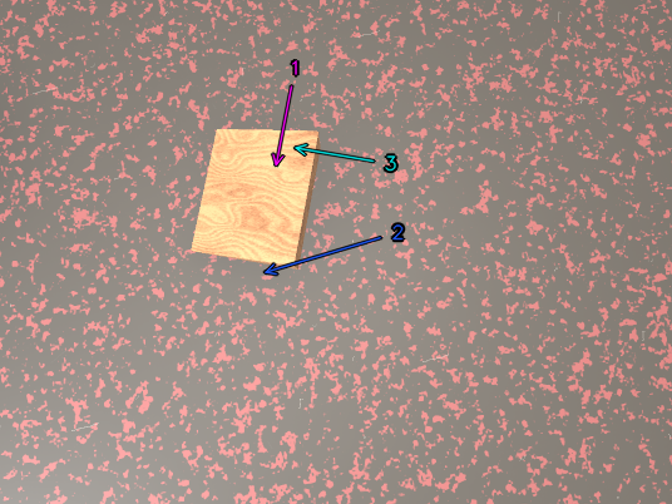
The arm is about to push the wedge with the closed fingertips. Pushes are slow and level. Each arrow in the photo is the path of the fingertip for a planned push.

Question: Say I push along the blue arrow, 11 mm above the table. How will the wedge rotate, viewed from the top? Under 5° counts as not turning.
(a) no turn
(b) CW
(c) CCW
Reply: b
